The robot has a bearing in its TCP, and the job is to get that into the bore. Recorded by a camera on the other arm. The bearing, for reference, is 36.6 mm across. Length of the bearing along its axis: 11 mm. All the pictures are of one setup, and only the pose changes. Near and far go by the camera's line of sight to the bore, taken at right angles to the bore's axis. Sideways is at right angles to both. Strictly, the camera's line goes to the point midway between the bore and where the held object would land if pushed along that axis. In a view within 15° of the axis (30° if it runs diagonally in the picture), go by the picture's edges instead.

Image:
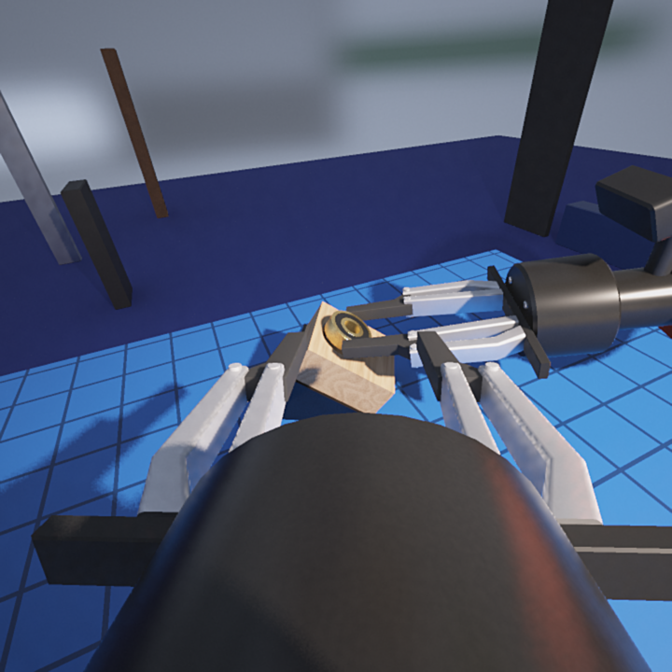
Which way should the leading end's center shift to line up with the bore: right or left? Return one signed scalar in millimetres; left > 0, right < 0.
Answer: 0
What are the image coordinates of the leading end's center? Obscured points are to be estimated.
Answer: (344, 336)
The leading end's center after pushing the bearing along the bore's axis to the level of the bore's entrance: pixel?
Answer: (343, 338)
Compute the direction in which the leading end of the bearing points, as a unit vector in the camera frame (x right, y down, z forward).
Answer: [-0.50, 0.67, 0.54]

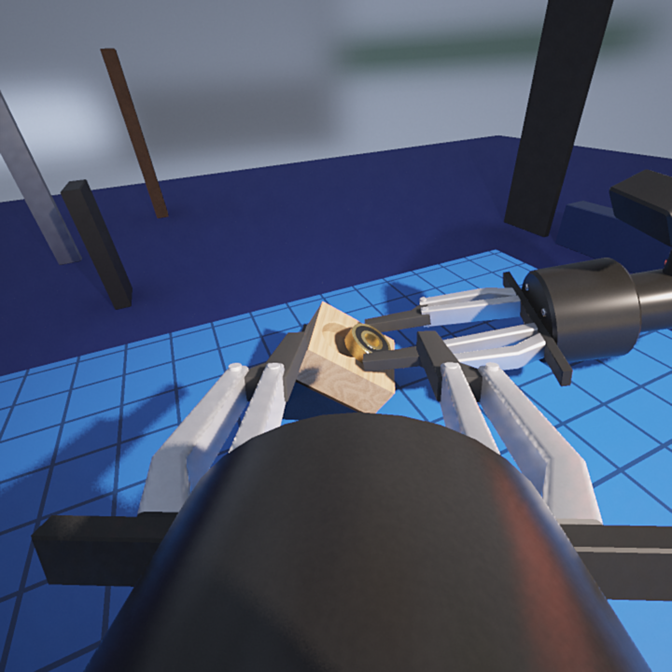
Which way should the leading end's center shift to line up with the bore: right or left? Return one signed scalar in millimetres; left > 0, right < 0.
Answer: +18
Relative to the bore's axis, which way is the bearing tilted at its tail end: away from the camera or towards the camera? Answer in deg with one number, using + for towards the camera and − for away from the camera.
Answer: 0
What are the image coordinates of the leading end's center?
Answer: (364, 349)
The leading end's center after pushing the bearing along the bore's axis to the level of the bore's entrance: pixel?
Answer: (364, 349)
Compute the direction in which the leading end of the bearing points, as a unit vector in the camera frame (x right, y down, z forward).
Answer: [-0.50, 0.68, 0.54]

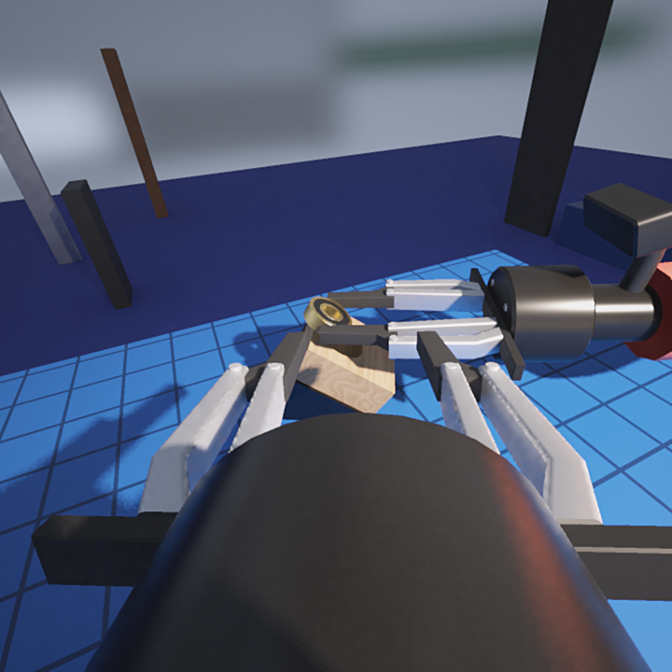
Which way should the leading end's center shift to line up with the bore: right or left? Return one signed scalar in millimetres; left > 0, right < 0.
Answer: -19
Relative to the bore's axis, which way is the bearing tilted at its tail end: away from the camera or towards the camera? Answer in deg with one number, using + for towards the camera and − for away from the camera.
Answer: -4
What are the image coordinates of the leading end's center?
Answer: (324, 322)
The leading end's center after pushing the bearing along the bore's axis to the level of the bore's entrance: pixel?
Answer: (321, 327)
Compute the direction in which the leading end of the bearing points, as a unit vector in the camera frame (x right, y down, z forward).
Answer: [-0.50, 0.72, 0.48]

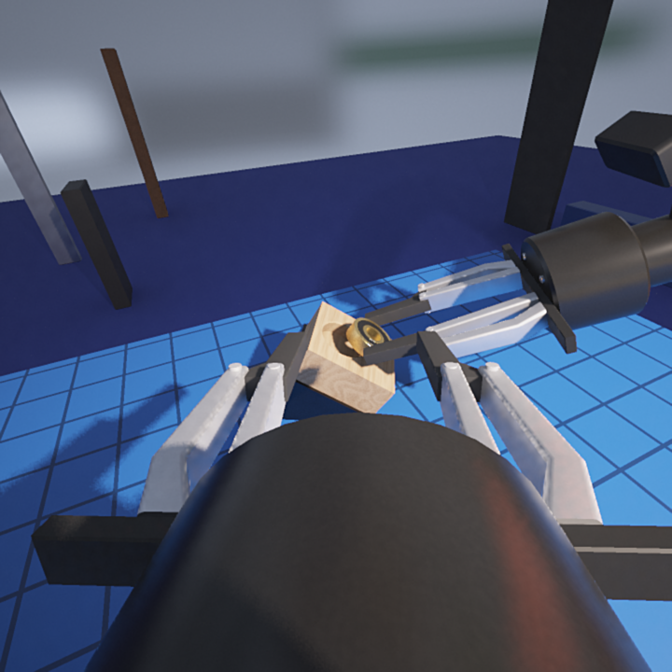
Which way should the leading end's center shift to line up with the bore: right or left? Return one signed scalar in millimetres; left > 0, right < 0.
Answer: +16
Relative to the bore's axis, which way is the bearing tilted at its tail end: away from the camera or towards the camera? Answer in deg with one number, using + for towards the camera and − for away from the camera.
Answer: -3
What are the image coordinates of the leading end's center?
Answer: (365, 343)
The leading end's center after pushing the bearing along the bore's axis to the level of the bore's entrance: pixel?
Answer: (362, 347)
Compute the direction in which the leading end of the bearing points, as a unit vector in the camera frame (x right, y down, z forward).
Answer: [-0.54, 0.68, 0.50]

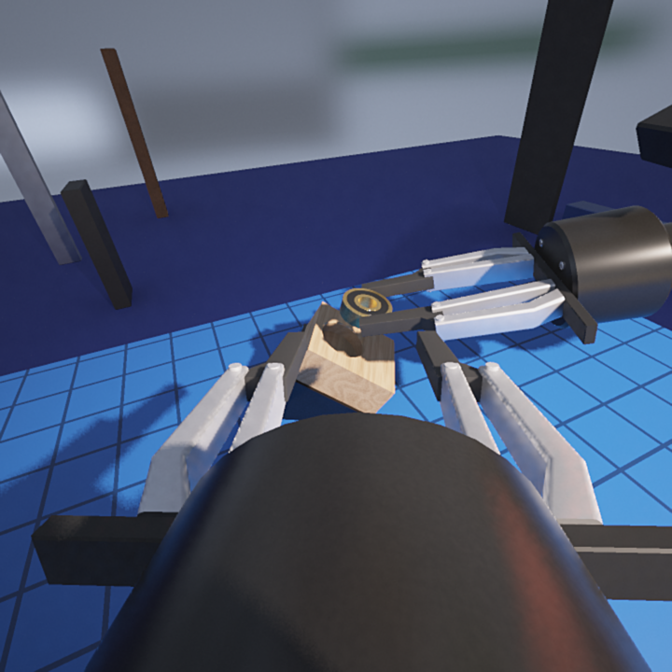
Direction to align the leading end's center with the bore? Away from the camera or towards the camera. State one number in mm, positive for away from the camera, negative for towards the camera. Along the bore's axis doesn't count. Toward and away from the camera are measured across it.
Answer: +6
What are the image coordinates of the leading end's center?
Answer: (363, 314)
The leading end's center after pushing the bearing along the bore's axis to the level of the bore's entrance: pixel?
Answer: (342, 343)
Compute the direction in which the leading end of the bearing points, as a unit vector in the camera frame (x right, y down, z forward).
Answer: [-0.22, 0.76, 0.61]

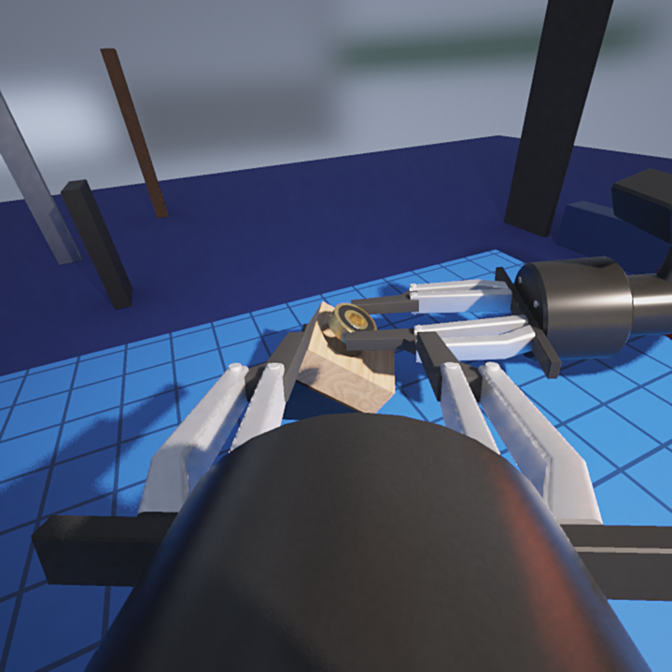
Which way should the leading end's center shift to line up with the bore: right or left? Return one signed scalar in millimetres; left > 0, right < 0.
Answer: -1
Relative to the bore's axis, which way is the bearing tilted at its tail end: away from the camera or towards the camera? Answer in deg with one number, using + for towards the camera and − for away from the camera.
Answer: +1
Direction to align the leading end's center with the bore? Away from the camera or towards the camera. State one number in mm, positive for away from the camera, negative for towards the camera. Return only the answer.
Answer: +2
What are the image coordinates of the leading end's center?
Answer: (349, 329)
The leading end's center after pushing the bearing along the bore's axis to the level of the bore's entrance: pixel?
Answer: (341, 339)
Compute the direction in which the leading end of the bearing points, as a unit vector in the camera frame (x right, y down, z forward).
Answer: [-0.47, 0.68, 0.56]

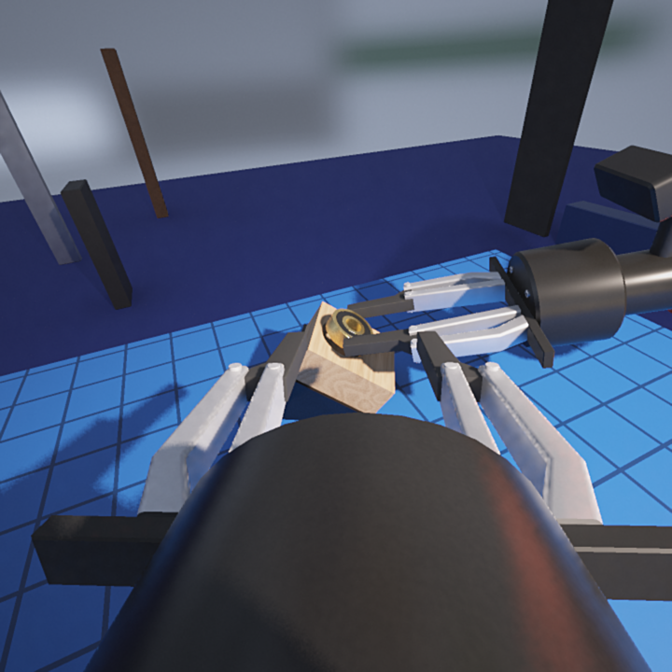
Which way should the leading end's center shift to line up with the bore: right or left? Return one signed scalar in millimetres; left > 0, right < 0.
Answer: 0
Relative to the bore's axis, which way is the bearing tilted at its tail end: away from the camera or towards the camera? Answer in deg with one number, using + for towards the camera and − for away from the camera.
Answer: 0
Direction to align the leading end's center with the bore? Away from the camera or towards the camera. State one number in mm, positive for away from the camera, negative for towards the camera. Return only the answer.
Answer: 0
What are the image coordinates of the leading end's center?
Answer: (346, 334)
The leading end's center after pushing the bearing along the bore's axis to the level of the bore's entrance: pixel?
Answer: (343, 338)
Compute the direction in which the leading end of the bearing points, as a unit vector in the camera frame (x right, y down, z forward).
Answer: [-0.50, 0.68, 0.54]

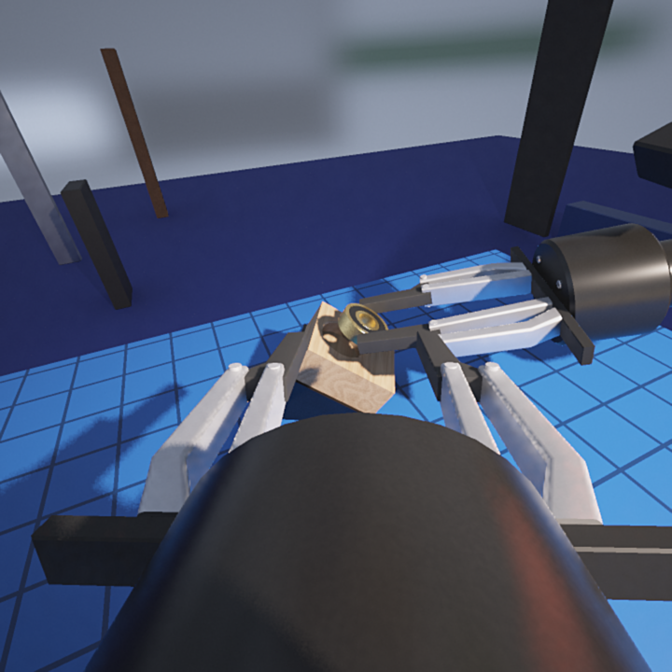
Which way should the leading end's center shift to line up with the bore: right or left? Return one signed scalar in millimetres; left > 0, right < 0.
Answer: +6
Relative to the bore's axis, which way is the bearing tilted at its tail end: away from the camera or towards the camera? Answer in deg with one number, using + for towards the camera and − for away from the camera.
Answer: -2
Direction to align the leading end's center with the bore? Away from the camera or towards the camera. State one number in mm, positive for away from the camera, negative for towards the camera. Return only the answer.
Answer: +12
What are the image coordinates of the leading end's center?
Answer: (359, 331)
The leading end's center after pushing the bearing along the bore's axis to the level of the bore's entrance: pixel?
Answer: (344, 350)
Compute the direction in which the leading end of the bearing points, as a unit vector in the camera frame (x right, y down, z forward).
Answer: [-0.50, 0.70, 0.51]
